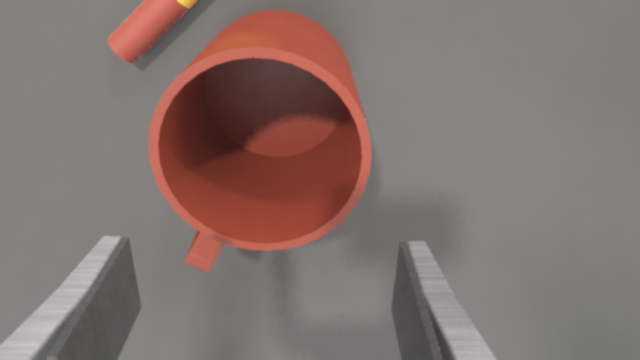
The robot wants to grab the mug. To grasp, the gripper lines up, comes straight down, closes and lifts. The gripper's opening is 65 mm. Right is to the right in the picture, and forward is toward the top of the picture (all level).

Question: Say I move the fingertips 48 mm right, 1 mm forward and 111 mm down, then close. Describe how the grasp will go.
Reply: It's held firmly, and lifts cleanly.

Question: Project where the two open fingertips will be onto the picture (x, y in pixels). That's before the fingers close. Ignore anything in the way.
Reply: (321, 118) and (463, 121)
